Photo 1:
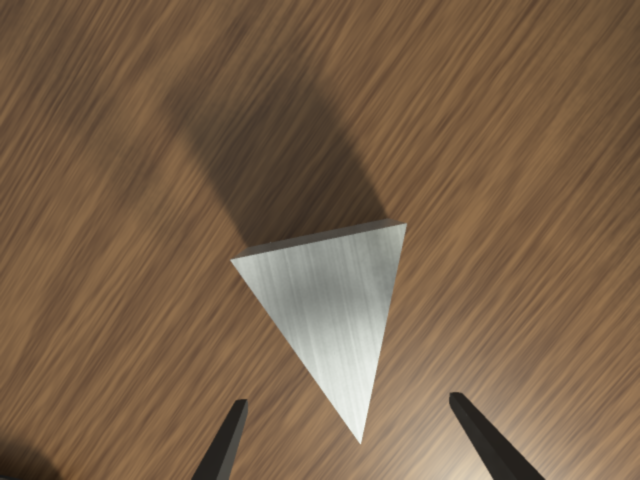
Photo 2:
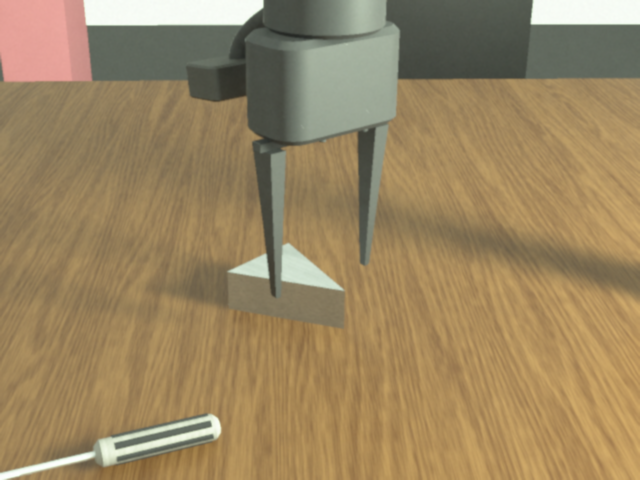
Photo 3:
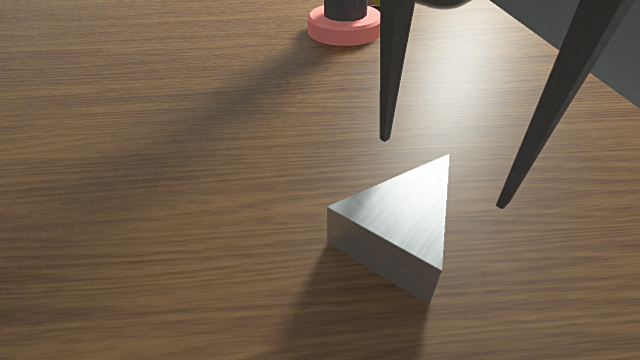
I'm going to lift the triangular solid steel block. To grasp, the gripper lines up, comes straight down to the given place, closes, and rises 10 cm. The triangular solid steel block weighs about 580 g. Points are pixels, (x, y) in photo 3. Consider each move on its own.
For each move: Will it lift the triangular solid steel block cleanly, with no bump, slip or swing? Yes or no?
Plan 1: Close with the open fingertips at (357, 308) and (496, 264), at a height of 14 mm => No
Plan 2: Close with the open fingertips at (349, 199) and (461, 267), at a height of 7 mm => Yes
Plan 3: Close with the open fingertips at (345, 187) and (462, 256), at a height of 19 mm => Yes
